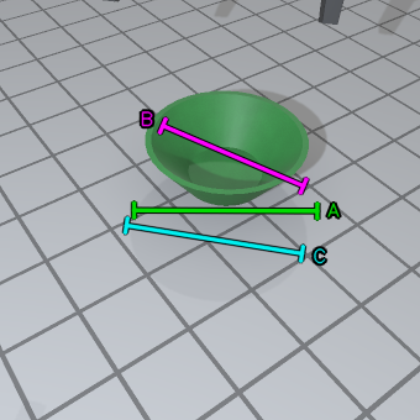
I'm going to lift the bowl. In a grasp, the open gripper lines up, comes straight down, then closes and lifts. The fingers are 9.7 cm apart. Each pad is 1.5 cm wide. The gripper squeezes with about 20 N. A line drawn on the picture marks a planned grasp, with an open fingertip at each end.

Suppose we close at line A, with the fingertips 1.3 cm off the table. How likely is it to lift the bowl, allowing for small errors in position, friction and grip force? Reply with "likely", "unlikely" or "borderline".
unlikely
